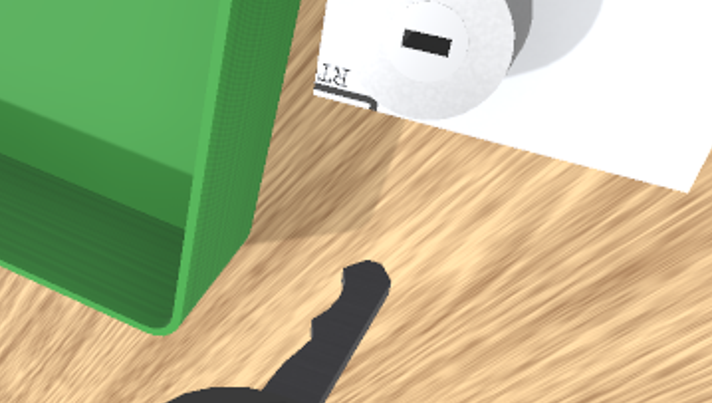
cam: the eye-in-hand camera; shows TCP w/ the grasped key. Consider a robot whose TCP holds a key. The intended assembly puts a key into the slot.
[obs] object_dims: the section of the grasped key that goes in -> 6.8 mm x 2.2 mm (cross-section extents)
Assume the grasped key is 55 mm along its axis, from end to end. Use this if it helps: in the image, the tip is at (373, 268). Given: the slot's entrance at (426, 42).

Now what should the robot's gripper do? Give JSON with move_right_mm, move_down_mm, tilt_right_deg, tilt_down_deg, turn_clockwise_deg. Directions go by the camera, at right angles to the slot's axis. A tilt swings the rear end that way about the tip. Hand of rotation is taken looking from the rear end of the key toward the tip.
{"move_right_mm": -9.5, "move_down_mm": -9.0, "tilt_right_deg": 0, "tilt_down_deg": 1, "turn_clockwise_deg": 3}
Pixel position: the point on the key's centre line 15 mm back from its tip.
(331, 335)
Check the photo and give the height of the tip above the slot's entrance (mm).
43.8
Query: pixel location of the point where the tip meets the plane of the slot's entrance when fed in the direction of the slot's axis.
(469, 112)
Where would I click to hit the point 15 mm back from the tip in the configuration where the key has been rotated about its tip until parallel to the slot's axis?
(330, 336)
